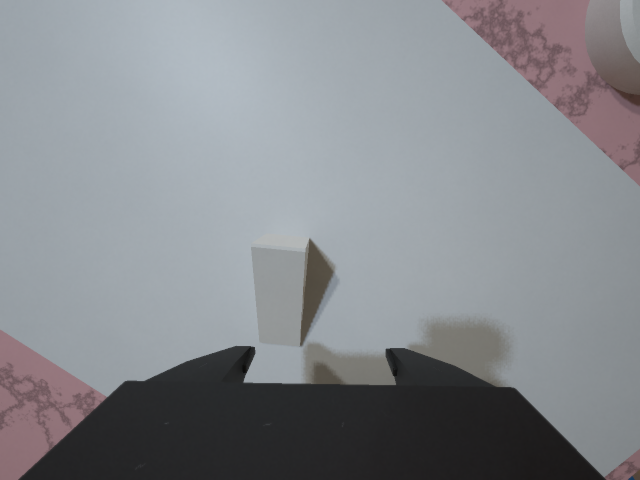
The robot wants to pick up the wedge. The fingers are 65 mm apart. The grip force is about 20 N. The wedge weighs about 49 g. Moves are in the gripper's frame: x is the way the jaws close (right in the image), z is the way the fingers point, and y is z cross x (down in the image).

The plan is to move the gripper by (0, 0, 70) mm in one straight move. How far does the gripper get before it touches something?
About 45 mm

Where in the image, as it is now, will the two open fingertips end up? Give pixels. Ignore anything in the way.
(280, 295) and (363, 296)

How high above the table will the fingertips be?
-7 mm
